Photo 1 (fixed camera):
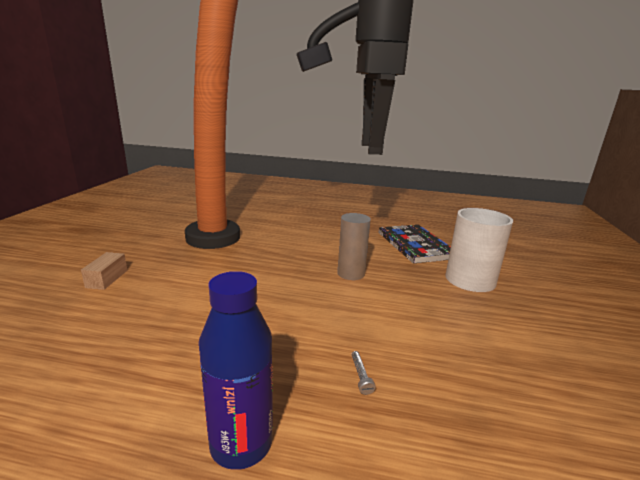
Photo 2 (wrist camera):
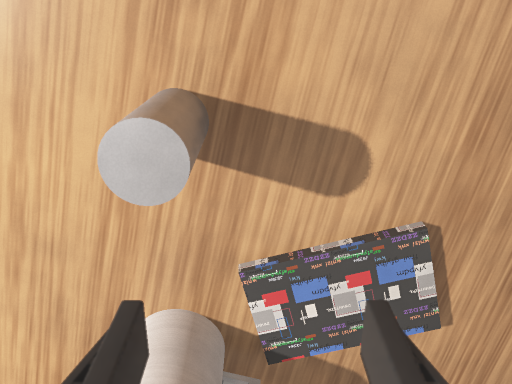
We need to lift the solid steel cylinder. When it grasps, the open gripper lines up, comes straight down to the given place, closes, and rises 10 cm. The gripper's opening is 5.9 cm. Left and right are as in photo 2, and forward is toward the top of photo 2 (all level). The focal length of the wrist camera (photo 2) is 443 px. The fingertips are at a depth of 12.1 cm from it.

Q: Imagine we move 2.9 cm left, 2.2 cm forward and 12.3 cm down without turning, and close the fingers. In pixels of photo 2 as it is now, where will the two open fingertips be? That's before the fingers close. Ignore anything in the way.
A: [140, 138] and [255, 138]

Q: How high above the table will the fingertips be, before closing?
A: 4.8 cm

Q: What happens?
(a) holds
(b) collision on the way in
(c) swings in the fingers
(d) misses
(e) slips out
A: b
